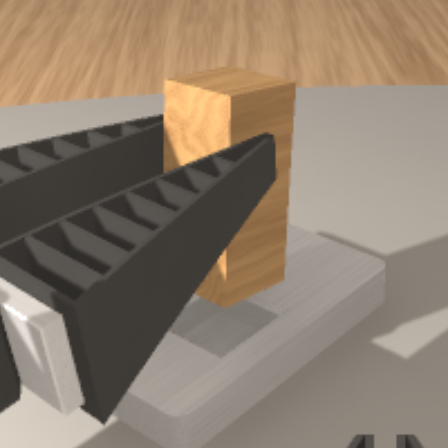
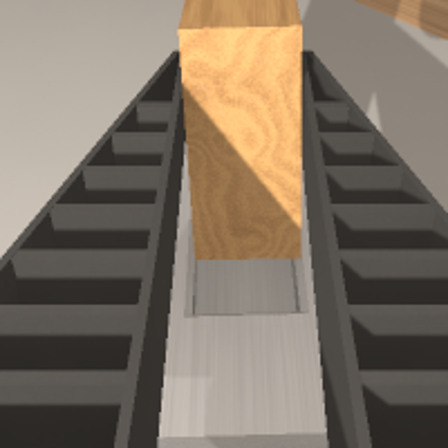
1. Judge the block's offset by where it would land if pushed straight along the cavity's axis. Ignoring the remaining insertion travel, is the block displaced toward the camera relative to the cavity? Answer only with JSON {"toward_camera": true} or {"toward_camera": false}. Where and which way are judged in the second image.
{"toward_camera": false}
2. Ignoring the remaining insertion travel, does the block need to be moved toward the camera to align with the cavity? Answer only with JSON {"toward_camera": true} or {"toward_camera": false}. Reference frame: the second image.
{"toward_camera": true}
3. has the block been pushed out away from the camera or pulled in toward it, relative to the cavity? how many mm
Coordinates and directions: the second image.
pushed out away from the camera, 3.0 mm
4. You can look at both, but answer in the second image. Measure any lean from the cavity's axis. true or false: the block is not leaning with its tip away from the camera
true
